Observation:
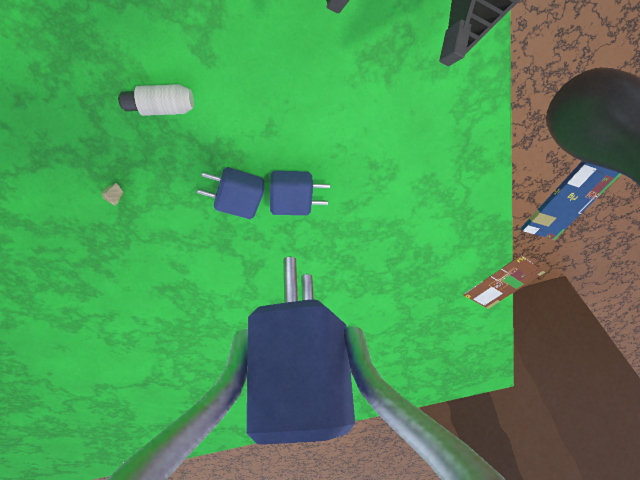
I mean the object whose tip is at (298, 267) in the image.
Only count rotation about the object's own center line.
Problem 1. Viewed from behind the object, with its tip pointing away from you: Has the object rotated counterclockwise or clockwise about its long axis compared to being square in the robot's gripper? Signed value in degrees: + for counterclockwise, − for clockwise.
18

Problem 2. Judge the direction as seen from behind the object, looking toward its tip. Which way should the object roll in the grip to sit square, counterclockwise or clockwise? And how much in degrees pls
clockwise, 18°

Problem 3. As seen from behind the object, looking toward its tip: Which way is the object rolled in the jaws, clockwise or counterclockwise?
counterclockwise
